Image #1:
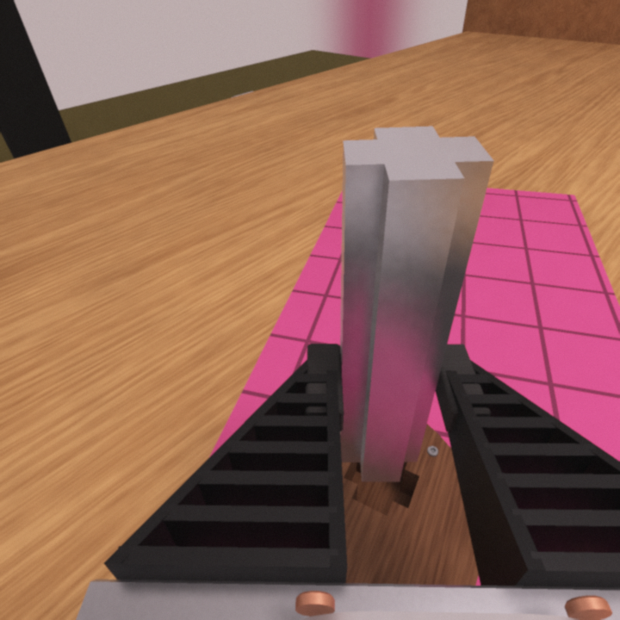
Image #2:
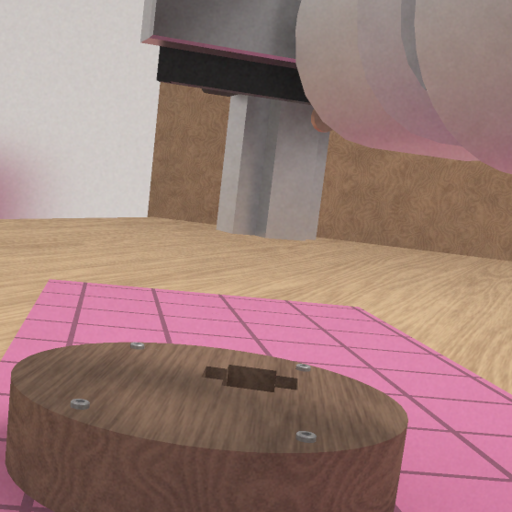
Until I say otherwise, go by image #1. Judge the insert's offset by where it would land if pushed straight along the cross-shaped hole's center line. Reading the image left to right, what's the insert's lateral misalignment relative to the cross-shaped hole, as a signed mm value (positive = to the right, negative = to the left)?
-3.0 mm

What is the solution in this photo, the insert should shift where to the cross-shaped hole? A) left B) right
B

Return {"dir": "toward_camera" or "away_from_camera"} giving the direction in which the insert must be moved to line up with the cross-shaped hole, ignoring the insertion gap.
{"dir": "away_from_camera"}

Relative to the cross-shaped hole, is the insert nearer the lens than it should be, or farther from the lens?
Nearer

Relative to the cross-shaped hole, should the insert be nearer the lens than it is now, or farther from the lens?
Farther

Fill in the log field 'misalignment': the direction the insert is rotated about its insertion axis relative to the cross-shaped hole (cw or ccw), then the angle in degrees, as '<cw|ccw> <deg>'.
ccw 27

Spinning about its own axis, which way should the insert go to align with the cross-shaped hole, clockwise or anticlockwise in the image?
It should go clockwise.
